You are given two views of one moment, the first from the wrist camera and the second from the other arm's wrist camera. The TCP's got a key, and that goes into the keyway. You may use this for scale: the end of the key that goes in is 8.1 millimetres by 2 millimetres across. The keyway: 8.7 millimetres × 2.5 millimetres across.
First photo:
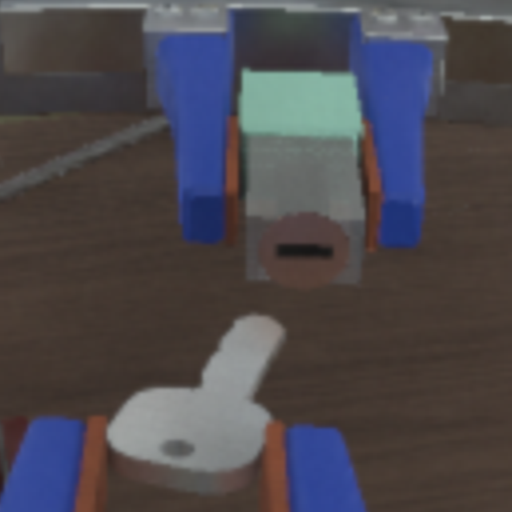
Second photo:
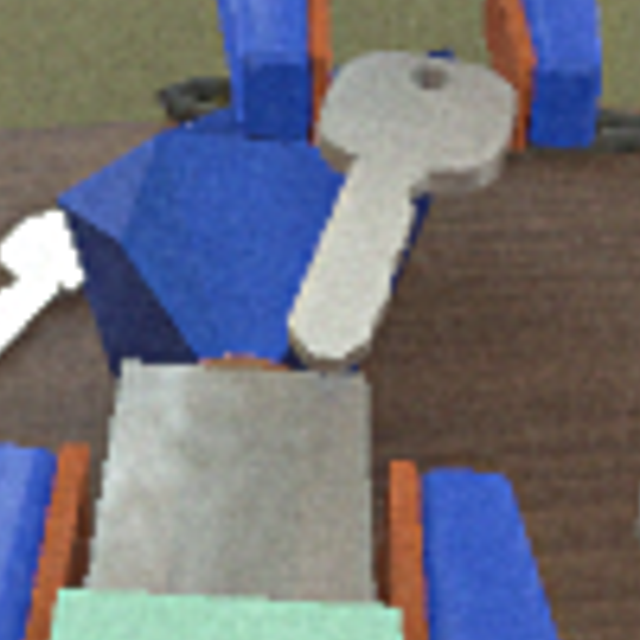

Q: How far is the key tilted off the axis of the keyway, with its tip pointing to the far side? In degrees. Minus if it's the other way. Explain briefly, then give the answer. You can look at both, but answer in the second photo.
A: Tip at (324, 364)
30 mm back along its center line: (405, 153)
If it were straight, that would be at (324, 198)
The difference has a component of 56.1 px to the near side
At about 9.2 px/mm, that's 56.1 / 9.2 = 6.1 mm
Its back end leans asin(6.1 / 30) = 12° that way, so its tip points to the far side
Answer: 12

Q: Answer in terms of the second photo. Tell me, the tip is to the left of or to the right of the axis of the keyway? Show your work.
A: Tip at (324, 364), keyway at (241, 434)
Gap along the axis ≈ 15.0 mm
Pushed straight in, it lands at (324, 468)
Its miss has a component of 84.2 px right
Scale that way ≈ 13.04 px/mm
Offset = 84.2 / 13.04 = 6.5 mm
Answer: right

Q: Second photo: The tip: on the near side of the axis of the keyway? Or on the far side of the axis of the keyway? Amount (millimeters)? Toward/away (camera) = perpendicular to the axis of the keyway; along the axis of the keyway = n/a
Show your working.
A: The second photo: tip at (324, 364), keyway at (241, 434)
The first photo: tip at (261, 322), keyway at (304, 251)
Let g be the gap along the axis, d the offset away from the second photo's camera, and s the offset to the right in the second photo
s ≈ 6.5 mm
In the second photo it looks 6.3 mm out along the axis: 0.57 g - 0.82 d + 0.03 s = 6.3
In the first photo it looks 9.9 mm out along the axis: 0.54 g + 0.84 d - 0.1 s = 9.9
Solving: g = 15.0 mm, d = 2.9 mm
Answer: far side, 2.9 mm

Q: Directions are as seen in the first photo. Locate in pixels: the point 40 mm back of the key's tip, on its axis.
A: (178, 456)

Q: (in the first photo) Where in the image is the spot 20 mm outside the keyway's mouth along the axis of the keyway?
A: (308, 328)

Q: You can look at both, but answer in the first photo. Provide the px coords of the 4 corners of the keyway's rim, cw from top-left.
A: (276, 243), (333, 245), (332, 259), (276, 257)

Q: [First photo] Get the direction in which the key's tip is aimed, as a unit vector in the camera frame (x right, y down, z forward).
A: [0.24, -0.50, 0.83]

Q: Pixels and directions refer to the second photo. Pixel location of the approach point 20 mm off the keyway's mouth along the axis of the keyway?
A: (249, 300)

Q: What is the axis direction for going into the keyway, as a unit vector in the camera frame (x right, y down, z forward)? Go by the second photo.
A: [0.00, 0.63, -0.77]

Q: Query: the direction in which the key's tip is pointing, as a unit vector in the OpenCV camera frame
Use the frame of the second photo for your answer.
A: [-0.26, 0.75, -0.61]

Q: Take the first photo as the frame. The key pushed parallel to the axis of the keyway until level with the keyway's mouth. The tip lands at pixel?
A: (261, 265)

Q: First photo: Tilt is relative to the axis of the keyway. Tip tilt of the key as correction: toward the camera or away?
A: As correction, the tip should be tilted 13° toward the camera.

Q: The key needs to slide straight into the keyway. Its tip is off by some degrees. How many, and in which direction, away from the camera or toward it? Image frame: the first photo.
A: 13 degrees, away from the camera.

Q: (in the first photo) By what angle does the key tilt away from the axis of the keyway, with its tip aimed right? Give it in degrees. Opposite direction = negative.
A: 13
